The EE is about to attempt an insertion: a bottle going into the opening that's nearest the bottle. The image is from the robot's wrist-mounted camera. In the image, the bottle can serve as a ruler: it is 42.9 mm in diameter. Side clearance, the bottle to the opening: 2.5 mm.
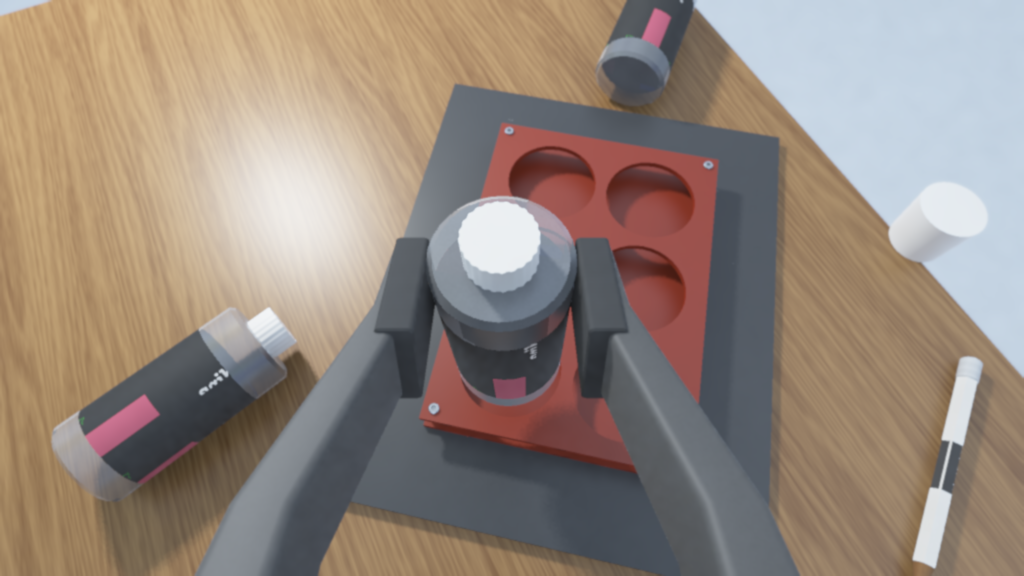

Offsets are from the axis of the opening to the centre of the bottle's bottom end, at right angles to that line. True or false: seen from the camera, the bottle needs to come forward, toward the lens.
False

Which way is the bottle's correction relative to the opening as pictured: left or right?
Right

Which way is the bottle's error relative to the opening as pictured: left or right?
Left

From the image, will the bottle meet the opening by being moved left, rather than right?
No
